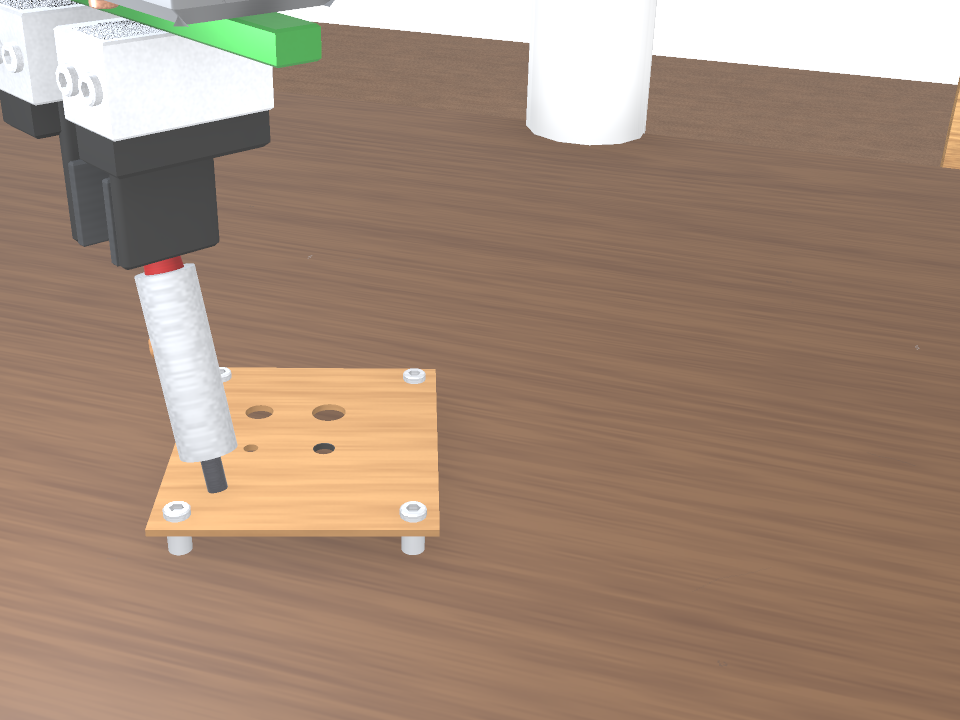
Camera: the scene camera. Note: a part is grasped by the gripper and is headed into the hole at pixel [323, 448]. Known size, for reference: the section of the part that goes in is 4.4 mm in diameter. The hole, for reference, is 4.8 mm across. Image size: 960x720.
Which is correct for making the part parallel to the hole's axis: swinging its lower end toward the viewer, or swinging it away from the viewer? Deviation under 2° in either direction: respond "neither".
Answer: away
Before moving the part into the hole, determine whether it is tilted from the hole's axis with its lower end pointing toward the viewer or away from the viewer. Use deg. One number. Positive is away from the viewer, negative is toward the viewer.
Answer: -15
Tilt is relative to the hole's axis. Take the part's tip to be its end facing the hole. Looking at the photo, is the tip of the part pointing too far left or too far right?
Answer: It's pointing too far right.
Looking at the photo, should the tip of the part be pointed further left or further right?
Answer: It should be pointed further left.
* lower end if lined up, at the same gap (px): (323, 445)
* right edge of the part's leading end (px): (228, 487)
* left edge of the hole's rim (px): (313, 449)
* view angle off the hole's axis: 59°
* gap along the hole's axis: 0.8 mm
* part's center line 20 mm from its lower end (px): (196, 401)
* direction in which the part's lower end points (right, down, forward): [0.17, 0.96, 0.24]
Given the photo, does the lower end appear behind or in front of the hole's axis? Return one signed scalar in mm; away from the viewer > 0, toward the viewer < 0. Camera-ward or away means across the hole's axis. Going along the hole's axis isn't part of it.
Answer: -15.2
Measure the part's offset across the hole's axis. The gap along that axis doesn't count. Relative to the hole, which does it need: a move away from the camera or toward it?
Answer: away
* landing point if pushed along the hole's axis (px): (218, 492)
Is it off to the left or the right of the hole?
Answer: left
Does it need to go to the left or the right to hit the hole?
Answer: right
